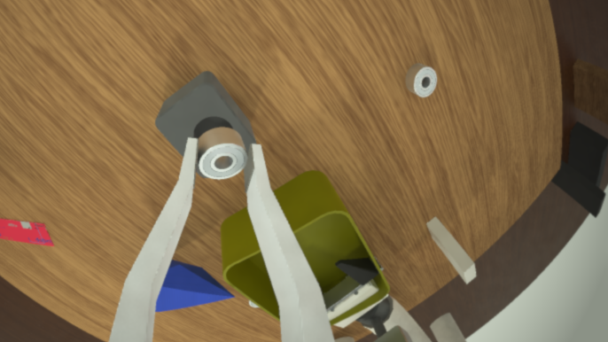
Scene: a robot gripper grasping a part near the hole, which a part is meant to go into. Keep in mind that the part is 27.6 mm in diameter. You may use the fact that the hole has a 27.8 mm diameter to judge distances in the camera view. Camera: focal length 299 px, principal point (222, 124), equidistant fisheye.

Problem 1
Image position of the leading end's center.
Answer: (219, 145)
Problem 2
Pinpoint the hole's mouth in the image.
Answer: (213, 135)
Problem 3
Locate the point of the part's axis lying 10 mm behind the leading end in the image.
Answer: (222, 157)
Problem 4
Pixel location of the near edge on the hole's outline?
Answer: (212, 116)
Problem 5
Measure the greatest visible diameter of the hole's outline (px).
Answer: 41
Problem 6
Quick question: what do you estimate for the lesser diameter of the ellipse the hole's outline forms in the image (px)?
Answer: 37
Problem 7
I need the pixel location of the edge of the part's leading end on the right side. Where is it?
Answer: (242, 142)
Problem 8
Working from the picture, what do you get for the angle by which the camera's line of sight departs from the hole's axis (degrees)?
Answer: 25
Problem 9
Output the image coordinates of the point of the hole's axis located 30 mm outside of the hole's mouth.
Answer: (214, 157)
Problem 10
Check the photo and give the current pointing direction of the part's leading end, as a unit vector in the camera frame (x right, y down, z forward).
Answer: [-0.19, -0.61, 0.77]
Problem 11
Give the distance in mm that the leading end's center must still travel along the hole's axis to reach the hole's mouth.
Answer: 29.0 mm
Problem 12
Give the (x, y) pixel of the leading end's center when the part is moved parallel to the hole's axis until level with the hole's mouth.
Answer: (217, 126)
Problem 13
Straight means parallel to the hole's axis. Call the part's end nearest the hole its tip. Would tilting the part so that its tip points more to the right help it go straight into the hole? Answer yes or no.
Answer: yes
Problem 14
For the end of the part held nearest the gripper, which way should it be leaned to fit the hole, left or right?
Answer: left
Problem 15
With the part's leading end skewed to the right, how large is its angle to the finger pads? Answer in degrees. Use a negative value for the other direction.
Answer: -11
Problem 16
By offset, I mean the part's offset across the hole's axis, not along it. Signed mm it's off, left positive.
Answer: -2.9 mm
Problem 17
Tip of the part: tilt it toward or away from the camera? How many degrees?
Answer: Away, 16°
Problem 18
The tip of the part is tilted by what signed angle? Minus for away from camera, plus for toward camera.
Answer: +16°
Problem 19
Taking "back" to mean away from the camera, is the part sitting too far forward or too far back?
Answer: too far forward
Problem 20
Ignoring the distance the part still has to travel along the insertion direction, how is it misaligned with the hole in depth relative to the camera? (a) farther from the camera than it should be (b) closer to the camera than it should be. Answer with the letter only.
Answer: b
